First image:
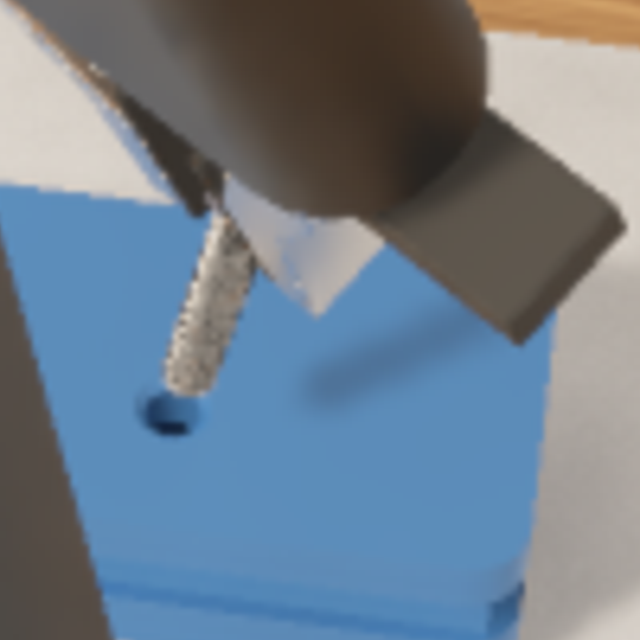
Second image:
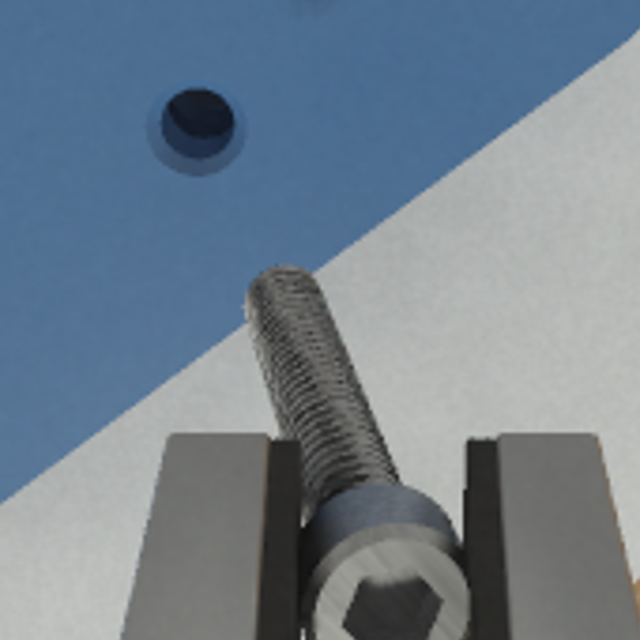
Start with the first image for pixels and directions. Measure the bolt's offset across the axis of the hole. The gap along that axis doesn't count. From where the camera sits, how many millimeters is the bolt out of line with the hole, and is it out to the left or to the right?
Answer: 1.5 mm, to the right
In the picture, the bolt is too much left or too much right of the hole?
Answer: Too much right
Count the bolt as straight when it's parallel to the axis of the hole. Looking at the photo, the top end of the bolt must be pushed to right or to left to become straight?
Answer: left
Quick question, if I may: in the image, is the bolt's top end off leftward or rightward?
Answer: It is off 8.5° rightward.
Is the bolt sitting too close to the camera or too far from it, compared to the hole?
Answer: Too close
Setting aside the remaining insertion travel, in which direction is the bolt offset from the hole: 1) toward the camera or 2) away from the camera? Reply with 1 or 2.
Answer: 1
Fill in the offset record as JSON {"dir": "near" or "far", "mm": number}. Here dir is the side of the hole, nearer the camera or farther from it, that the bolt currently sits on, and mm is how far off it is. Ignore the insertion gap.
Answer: {"dir": "near", "mm": 10.5}
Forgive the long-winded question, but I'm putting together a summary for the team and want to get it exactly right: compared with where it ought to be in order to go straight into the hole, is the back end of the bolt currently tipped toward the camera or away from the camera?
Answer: Toward
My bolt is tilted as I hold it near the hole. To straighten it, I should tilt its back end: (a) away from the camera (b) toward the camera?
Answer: a
